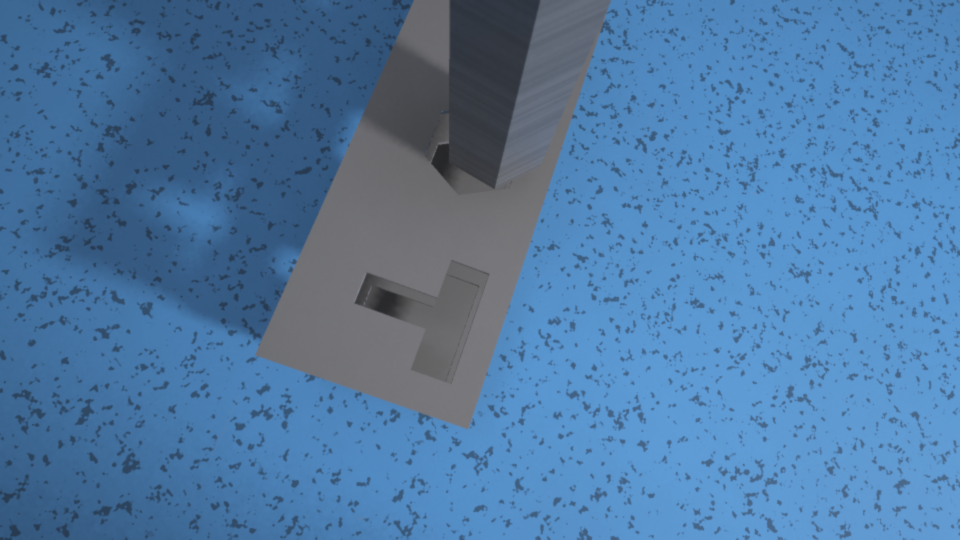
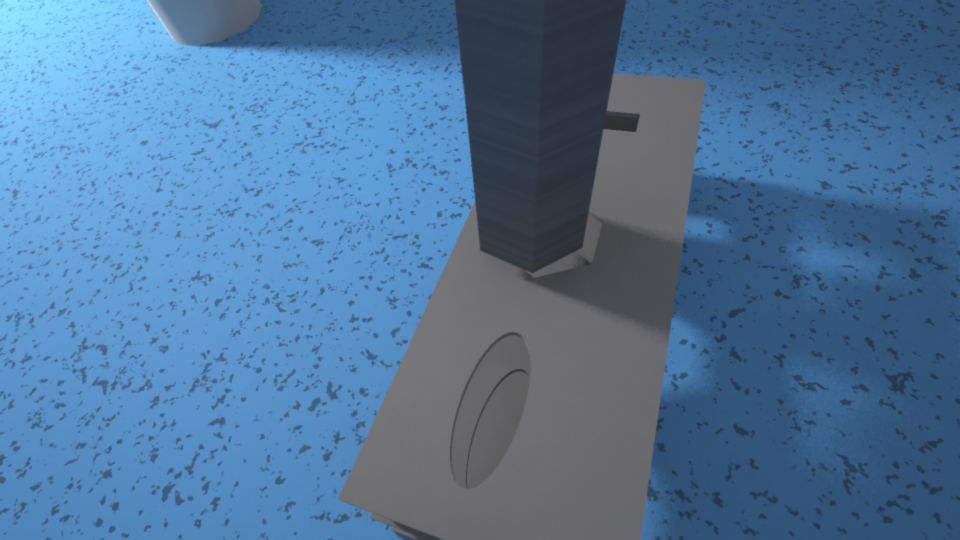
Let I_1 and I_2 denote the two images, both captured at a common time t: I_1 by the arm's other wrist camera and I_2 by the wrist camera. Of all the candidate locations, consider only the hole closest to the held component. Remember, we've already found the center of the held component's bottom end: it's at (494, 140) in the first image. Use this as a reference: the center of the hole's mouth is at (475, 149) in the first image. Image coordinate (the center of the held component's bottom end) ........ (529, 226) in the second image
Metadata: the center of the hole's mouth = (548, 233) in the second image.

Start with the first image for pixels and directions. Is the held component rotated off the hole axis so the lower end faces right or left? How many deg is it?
Right, 5 degrees
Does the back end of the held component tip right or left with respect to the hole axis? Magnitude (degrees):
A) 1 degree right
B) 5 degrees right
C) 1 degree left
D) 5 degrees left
D
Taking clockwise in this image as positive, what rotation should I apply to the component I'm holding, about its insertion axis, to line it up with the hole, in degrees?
+18°
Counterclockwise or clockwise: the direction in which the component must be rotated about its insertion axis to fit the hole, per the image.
clockwise
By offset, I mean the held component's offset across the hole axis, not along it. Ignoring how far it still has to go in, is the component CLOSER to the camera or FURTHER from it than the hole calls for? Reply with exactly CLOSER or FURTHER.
FURTHER
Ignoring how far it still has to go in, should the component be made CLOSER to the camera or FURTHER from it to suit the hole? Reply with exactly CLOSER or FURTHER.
CLOSER
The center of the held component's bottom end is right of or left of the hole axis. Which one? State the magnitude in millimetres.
Right, 5.2 mm
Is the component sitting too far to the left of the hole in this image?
No
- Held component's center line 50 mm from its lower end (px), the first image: (514, 38)
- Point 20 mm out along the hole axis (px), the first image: (484, 120)
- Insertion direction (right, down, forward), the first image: [-0.14, 0.19, 0.97]
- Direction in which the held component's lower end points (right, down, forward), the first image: [-0.06, 0.22, 0.97]
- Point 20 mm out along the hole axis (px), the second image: (547, 187)
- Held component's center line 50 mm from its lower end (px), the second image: (534, 81)
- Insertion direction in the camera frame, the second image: [0.14, 0.59, 0.80]
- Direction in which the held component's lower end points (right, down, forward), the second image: [0.06, 0.57, 0.82]
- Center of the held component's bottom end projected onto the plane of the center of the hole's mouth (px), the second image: (530, 237)
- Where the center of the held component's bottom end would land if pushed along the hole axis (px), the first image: (492, 147)
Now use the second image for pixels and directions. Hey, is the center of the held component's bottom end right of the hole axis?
No
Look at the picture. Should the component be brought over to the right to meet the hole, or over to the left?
right
